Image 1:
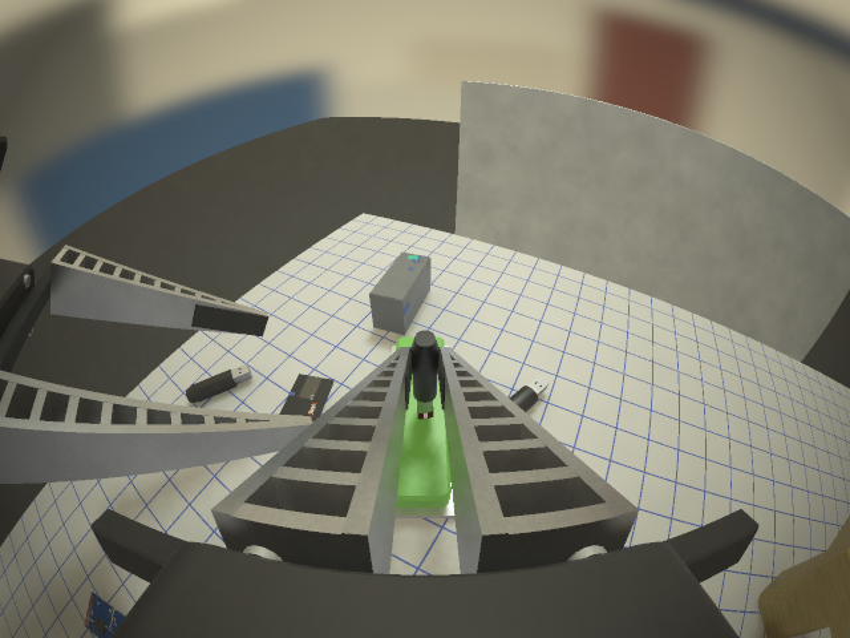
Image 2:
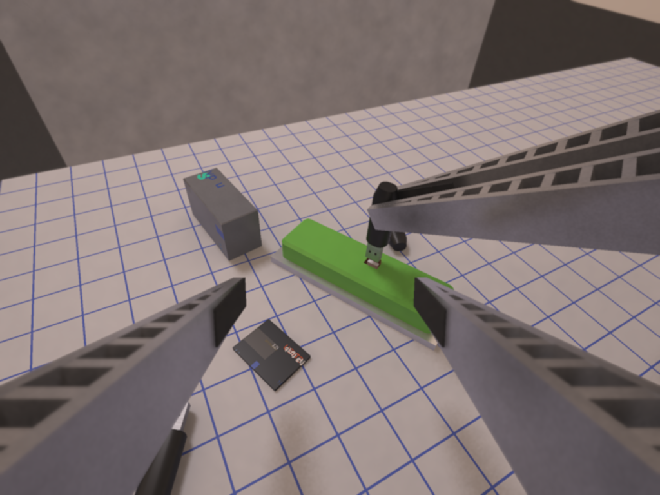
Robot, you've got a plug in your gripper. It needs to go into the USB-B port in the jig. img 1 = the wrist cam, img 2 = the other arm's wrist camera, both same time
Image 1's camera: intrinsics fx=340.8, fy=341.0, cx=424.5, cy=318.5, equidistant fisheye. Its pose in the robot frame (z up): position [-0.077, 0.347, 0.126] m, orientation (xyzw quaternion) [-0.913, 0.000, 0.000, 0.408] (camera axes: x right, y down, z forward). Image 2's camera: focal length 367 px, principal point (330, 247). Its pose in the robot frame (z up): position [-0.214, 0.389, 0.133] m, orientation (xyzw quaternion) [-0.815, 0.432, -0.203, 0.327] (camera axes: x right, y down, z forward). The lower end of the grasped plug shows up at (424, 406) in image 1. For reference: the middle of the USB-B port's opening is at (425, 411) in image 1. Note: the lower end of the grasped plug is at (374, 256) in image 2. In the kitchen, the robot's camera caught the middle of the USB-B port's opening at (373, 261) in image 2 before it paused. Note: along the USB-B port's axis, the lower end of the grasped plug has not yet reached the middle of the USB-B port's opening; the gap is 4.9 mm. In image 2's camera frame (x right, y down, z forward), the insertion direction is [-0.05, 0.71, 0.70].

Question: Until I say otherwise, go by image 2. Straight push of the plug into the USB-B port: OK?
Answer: Yes. It's lined up and straight, so slide it straight in.
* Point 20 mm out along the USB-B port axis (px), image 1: (425, 388)
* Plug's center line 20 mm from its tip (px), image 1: (424, 381)
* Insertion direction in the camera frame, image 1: [0.00, 0.75, 0.67]
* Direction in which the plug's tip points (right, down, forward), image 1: [0.00, 0.74, 0.67]
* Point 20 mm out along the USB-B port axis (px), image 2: (378, 236)
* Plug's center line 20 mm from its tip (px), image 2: (379, 229)
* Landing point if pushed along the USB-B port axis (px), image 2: (373, 262)
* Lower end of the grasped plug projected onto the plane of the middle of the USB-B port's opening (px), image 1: (424, 411)
